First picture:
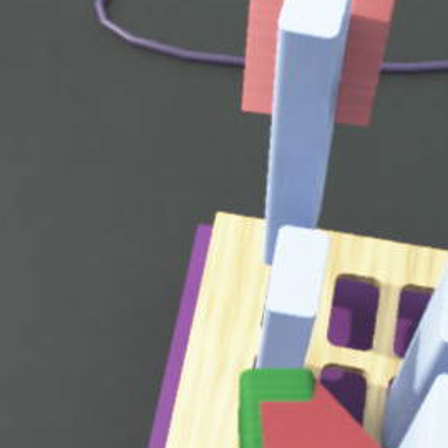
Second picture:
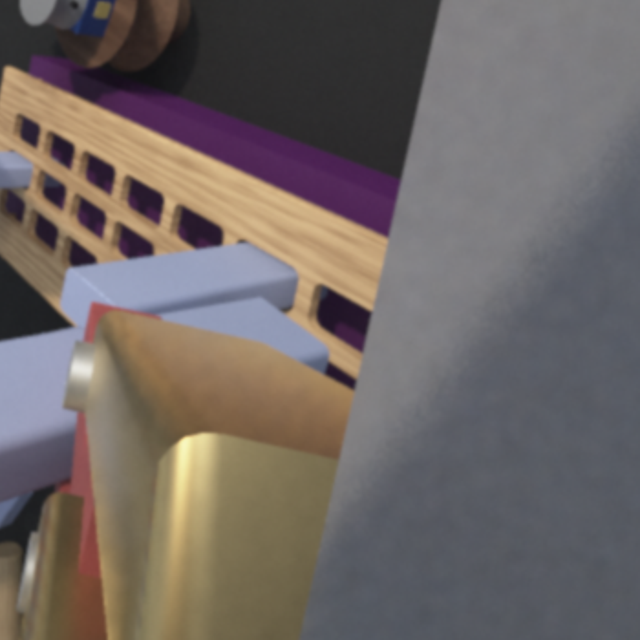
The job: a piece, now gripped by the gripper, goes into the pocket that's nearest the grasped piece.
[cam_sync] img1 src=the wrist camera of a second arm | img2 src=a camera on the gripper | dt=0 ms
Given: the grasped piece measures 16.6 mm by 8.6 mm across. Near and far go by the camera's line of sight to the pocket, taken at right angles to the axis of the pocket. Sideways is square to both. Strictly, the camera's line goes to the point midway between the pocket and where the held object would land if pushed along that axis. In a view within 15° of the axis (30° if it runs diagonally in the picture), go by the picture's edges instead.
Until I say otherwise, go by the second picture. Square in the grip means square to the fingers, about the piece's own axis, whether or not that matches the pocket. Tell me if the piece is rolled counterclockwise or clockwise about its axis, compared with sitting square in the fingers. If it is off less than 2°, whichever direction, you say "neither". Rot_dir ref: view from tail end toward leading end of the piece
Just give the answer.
Clockwise

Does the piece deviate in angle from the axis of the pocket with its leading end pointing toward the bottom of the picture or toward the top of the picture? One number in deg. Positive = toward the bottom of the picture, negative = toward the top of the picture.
2

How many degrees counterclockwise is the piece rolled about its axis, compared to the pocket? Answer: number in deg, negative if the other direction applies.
-4

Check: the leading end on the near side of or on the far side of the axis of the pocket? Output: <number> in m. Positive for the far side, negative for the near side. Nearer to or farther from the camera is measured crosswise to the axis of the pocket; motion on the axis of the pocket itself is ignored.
-0.0025

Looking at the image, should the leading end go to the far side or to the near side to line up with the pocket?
Far side
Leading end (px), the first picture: (291, 233)
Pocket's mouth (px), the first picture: (289, 299)
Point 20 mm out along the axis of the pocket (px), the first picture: (298, 252)
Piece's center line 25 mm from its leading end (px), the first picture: (300, 159)
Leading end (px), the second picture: (286, 342)
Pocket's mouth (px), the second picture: (348, 325)
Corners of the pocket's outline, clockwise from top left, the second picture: (315, 279), (396, 325), (385, 377), (305, 325)
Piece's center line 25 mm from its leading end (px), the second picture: (189, 366)
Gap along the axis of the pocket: 0.0241 m
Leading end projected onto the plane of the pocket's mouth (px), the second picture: (357, 319)
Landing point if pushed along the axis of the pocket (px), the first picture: (280, 292)

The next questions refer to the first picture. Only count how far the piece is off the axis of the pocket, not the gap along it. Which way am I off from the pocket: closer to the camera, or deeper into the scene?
Deeper into the scene.

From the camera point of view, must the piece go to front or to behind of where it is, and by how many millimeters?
To front, 1.5 mm

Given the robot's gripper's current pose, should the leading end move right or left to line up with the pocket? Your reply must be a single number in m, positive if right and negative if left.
0.0021
